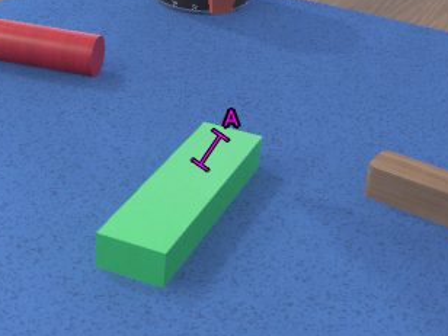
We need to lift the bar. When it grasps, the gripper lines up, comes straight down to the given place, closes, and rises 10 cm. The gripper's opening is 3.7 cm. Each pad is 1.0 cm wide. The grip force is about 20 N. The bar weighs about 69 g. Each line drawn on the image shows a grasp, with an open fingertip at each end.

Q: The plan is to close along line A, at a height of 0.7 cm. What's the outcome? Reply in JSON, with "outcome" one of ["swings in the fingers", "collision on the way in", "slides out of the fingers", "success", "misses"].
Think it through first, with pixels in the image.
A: Open fingertips: (200, 164) and (220, 135)
Way in: a finger hits the bar at (208, 147).
Answer: {"outcome": "collision on the way in"}
